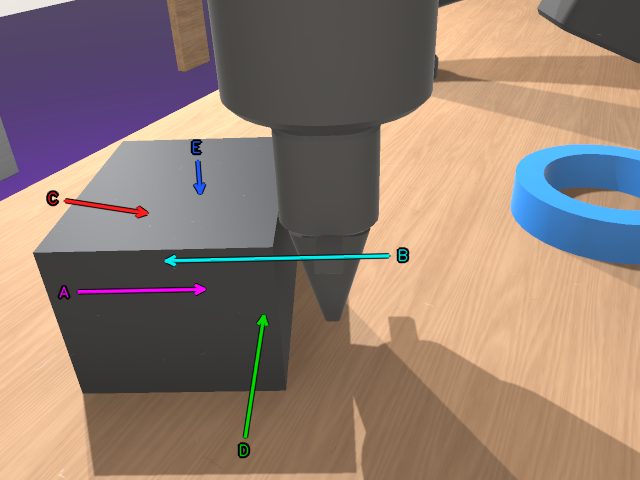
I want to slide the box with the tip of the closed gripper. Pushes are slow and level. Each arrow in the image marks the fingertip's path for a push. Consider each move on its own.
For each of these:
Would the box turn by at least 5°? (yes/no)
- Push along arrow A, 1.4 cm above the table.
no
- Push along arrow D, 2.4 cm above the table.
yes
